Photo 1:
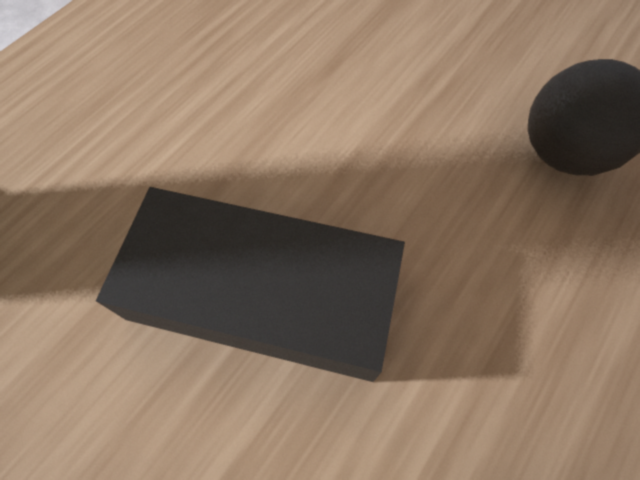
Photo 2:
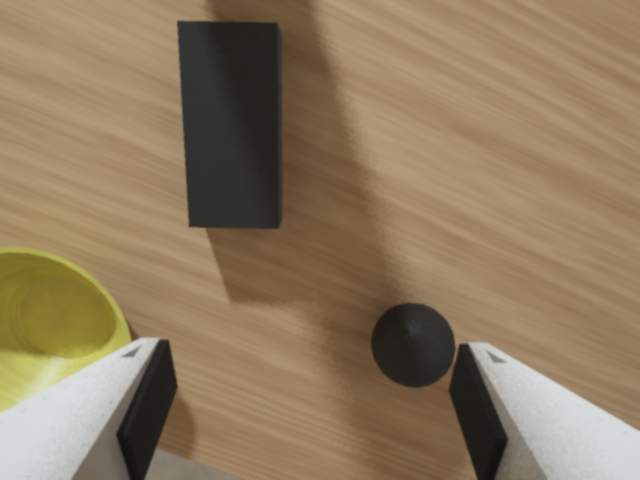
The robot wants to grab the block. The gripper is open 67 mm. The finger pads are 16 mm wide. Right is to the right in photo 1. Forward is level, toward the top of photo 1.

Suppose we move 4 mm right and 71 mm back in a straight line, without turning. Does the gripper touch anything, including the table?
No
